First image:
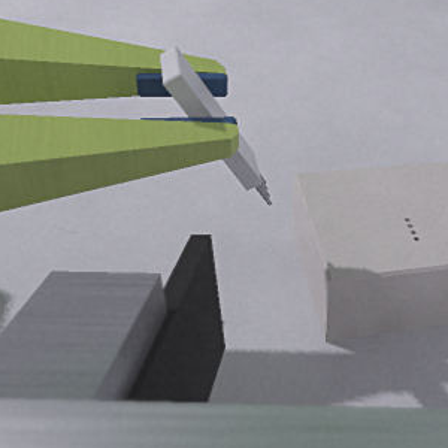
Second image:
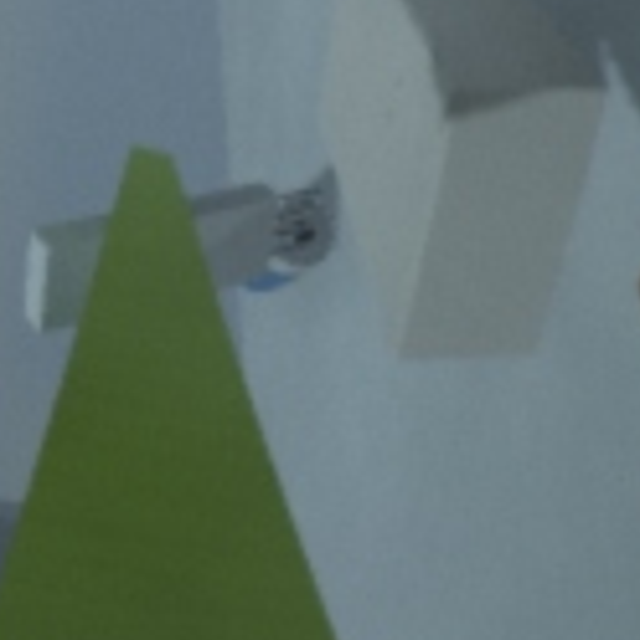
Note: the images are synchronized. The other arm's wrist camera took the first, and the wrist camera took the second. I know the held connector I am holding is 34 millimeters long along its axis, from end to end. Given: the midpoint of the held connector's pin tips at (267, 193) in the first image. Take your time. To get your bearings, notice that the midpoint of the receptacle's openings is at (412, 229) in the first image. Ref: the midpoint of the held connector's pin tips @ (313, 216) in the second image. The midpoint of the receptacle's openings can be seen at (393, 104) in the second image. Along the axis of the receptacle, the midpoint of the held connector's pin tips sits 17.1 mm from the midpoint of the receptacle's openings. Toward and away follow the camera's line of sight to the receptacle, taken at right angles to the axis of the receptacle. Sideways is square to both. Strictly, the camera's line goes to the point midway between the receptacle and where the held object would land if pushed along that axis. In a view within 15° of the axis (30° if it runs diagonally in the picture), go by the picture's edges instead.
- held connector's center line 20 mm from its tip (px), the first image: (214, 123)
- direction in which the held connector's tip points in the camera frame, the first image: [0.40, 0.56, 0.73]
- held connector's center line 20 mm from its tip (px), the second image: (158, 255)
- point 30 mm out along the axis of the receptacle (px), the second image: (184, 93)
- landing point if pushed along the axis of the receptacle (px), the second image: (459, 217)
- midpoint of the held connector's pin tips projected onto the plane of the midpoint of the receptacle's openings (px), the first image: (268, 253)

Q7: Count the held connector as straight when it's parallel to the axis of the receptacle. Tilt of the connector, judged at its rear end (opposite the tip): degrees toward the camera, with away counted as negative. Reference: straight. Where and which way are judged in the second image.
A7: 26°

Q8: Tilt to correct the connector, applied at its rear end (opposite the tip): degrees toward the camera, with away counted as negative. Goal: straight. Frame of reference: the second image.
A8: -26°

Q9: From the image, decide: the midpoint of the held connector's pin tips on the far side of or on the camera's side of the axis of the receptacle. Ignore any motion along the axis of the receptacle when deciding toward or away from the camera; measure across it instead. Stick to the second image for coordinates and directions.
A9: camera's side

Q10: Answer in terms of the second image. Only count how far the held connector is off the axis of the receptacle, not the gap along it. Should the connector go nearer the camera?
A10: No

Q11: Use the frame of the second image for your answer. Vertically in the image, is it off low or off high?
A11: Low

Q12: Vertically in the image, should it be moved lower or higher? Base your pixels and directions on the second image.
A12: Higher

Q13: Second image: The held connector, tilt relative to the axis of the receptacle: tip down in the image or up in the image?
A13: up

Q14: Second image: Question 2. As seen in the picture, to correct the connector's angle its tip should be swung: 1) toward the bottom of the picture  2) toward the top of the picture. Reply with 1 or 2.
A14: 1
